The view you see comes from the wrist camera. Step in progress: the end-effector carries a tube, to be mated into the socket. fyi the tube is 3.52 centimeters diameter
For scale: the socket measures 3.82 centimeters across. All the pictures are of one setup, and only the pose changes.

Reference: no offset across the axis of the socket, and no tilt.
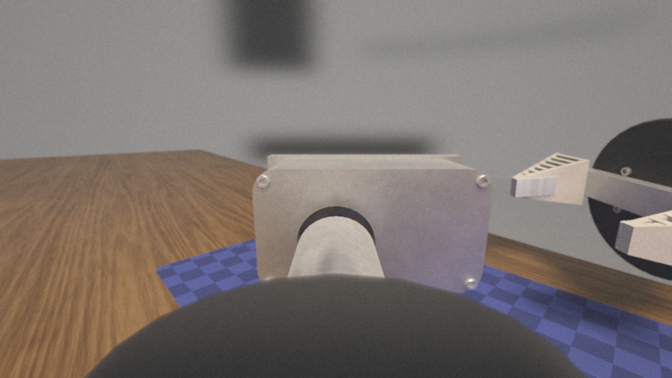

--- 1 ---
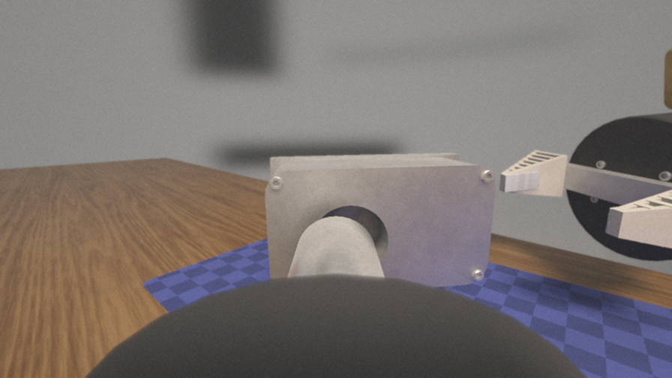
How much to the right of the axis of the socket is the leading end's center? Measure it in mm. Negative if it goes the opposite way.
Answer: -7.6
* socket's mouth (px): (349, 243)

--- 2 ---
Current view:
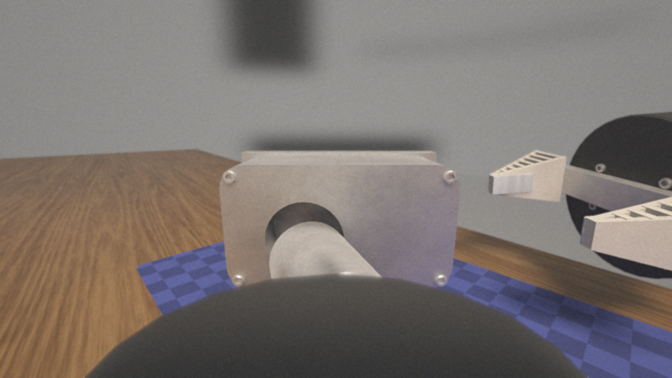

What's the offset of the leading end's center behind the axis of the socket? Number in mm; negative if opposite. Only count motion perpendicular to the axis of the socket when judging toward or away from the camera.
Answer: 3.3

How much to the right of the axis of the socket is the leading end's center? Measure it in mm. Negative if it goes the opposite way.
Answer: 4.3
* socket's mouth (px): (304, 240)
